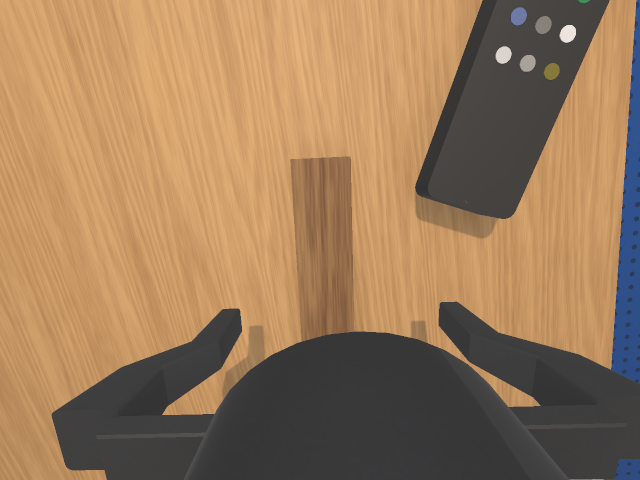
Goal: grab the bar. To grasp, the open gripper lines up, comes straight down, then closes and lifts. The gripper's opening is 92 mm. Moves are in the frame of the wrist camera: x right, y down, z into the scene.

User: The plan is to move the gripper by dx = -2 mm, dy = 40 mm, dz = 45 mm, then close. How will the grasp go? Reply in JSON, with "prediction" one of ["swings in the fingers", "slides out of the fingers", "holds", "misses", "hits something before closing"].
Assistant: {"prediction": "holds"}
